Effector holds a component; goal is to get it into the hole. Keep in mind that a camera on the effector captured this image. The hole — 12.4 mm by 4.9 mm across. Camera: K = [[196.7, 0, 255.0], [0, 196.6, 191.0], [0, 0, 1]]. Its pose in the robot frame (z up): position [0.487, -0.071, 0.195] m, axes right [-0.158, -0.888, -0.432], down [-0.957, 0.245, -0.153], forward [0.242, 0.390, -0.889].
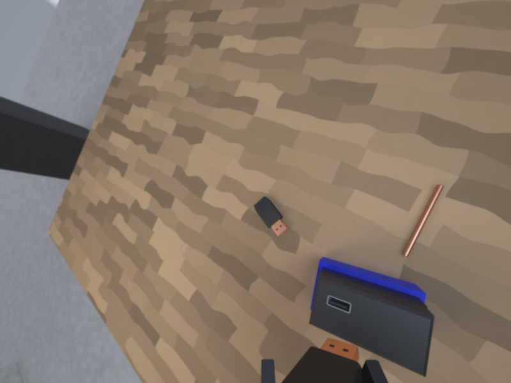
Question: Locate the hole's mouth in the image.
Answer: (338, 304)
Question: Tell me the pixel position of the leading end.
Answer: (342, 347)
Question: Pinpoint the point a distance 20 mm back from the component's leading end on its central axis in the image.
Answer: (327, 376)
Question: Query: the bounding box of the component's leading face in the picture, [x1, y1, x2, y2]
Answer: [328, 337, 359, 358]
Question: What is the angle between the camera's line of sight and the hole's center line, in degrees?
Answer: 19 deg
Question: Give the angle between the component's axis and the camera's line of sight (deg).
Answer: 31 deg
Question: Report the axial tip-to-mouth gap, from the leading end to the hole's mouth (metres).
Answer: 0.0401 m
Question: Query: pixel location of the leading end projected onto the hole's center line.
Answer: (333, 337)
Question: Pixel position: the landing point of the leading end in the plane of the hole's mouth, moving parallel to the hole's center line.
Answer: (345, 310)
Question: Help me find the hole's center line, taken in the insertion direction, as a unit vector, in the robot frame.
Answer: [0.00, 0.00, -1.00]
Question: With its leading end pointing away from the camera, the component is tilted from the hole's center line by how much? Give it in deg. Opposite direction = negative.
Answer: -2
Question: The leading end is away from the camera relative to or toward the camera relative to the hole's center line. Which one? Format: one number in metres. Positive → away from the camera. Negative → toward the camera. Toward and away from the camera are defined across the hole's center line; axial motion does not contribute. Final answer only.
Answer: 0.0025
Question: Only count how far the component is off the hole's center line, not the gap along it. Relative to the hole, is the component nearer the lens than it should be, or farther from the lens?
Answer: Farther
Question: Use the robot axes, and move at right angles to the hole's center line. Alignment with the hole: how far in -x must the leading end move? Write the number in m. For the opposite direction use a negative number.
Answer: -0.0037
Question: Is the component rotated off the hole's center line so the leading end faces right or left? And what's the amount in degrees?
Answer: Right, 12 deg
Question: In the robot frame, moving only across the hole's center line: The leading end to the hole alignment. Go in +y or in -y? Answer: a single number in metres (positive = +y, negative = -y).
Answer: 0.0029
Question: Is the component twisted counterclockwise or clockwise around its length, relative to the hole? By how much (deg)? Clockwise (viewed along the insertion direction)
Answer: Counterclockwise, 15 deg
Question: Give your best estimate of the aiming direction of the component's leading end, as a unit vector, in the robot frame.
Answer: [-0.03, -0.21, -0.98]
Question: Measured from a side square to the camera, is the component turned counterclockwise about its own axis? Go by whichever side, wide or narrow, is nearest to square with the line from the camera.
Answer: Yes
